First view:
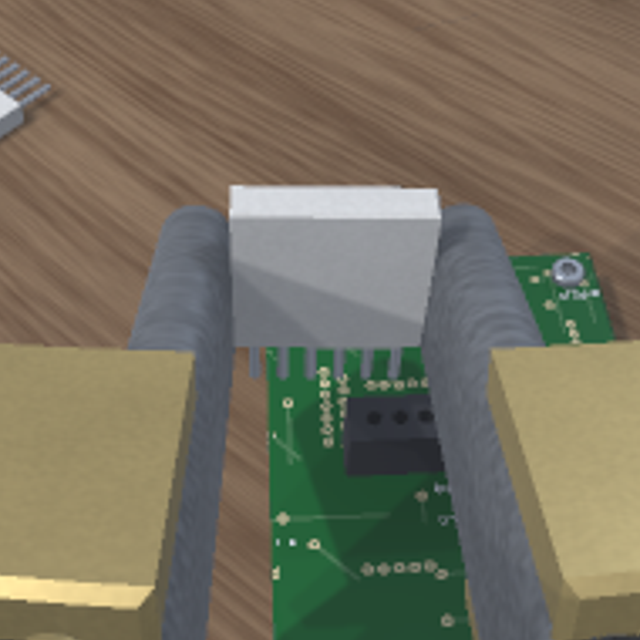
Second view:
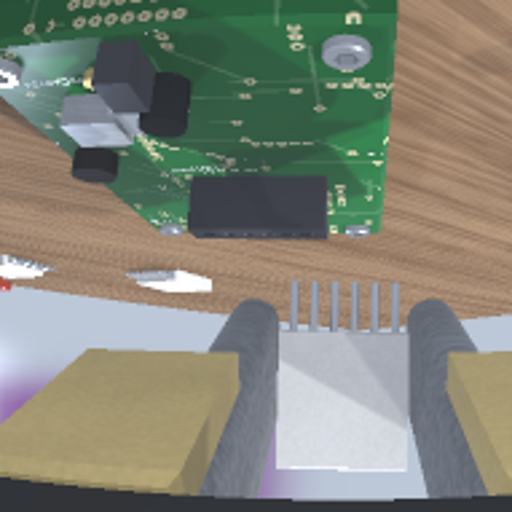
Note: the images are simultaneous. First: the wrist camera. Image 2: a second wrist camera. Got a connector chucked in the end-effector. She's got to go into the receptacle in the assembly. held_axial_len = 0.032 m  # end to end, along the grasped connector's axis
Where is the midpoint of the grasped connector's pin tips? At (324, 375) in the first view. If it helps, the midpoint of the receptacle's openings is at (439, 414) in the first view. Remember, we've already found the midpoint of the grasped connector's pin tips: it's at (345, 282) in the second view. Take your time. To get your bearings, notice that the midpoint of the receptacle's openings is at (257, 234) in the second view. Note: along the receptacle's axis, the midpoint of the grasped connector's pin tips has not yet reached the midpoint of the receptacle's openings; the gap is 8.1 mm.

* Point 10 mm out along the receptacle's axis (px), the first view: (449, 373)
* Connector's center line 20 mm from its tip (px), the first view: (330, 275)
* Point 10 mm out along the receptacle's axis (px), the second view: (255, 290)
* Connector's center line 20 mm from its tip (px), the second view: (342, 397)
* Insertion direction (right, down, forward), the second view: [0.02, -0.98, 0.22]
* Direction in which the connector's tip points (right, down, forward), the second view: [0.02, -0.98, 0.22]
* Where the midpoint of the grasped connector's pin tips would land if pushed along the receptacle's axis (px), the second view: (345, 237)
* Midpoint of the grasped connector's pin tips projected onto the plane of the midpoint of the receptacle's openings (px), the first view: (321, 408)
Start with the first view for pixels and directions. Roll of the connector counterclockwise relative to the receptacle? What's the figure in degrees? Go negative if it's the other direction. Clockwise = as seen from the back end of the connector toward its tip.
-2
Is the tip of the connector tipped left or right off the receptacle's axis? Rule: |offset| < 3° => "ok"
ok
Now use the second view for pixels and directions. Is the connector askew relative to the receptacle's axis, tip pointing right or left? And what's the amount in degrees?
0°
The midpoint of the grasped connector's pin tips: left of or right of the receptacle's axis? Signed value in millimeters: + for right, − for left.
16
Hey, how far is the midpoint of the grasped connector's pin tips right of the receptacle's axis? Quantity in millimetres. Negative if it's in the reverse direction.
16
